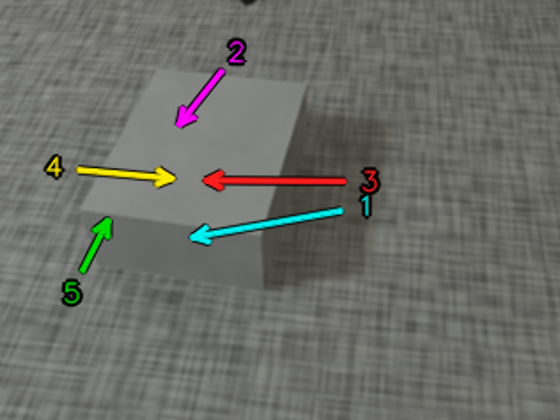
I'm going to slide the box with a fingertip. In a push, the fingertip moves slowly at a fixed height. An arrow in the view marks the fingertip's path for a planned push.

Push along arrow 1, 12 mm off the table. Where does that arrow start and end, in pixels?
From (340, 210) to (193, 237)

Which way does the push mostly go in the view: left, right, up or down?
left

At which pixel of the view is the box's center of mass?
(206, 171)

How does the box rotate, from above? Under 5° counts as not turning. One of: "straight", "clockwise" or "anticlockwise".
clockwise
